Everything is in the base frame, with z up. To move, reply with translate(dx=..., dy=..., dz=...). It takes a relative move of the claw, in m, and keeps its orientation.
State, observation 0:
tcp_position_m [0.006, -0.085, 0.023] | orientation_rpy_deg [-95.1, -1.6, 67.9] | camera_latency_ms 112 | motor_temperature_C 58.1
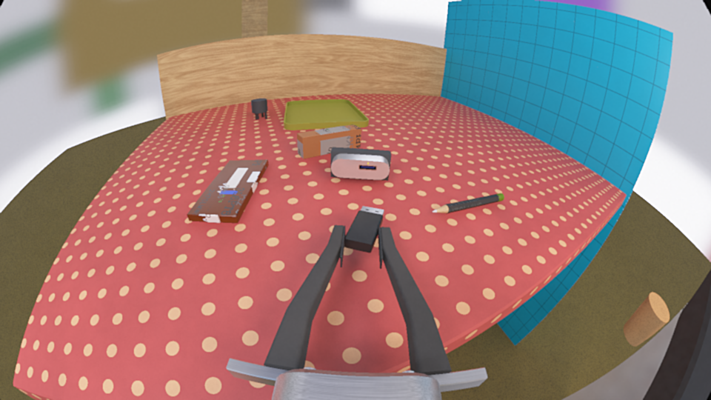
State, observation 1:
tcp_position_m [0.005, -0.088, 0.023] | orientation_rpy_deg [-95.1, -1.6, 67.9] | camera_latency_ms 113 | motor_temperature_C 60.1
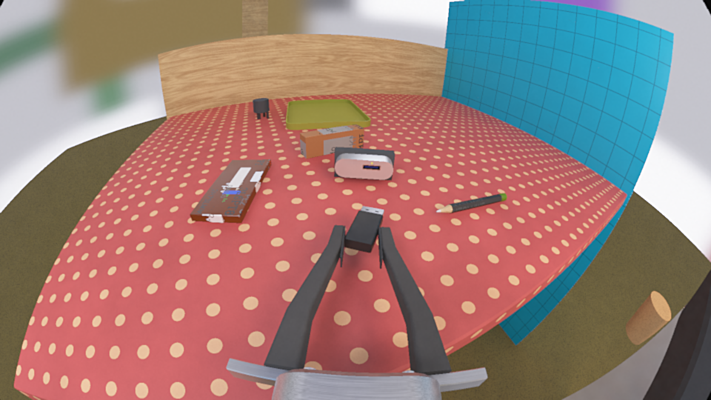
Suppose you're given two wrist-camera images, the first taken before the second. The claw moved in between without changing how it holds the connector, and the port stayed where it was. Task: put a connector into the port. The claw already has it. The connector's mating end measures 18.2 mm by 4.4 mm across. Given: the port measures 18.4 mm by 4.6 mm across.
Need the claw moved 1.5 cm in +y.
translate(dx=0.000, dy=0.015, dz=0.000)
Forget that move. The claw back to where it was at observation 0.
translate(dx=0.001, dy=0.003, dz=0.000)
